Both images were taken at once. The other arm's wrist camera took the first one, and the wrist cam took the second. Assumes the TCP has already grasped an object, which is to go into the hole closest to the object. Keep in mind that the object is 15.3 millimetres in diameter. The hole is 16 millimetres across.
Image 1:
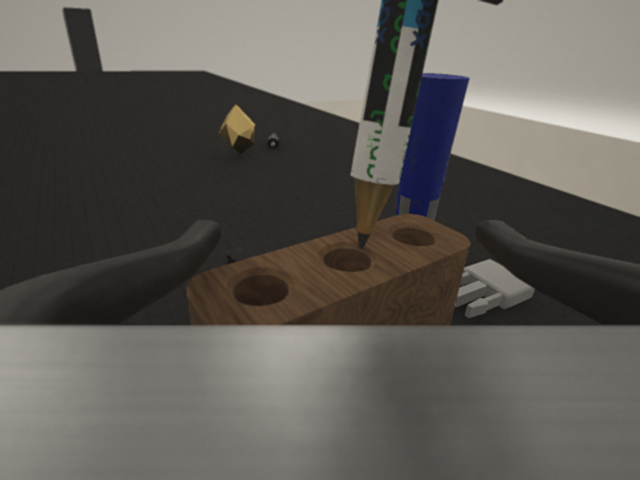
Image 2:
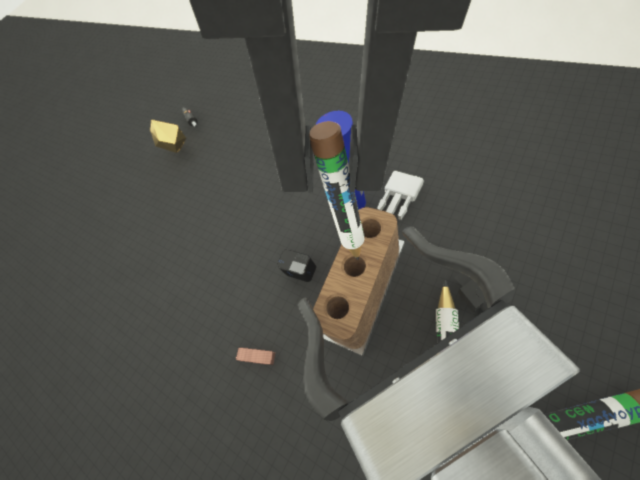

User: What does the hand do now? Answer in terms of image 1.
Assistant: Tilt the object's top 5 degrees left and 9 degrees to the near side, pivoting on its leading end. Shift the object 4.2 mm left and 2.1 mm to the near side. Then push it straight in.
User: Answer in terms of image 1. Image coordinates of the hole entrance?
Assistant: (347, 256)
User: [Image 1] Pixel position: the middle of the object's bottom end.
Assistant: (361, 248)
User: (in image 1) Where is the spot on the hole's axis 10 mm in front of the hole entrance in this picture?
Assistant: (349, 229)
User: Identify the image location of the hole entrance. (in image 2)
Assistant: (354, 265)
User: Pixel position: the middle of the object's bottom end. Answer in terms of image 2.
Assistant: (357, 259)
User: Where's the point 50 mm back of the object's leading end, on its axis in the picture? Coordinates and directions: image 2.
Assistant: (345, 213)
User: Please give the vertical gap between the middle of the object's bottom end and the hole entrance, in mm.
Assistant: 2.2 mm
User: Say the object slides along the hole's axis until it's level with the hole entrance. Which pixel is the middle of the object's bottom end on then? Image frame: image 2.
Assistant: (358, 260)
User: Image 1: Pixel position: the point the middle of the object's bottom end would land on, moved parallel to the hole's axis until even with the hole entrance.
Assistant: (360, 254)
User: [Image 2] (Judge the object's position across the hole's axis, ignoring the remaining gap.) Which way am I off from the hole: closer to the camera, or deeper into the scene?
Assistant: Deeper into the scene.
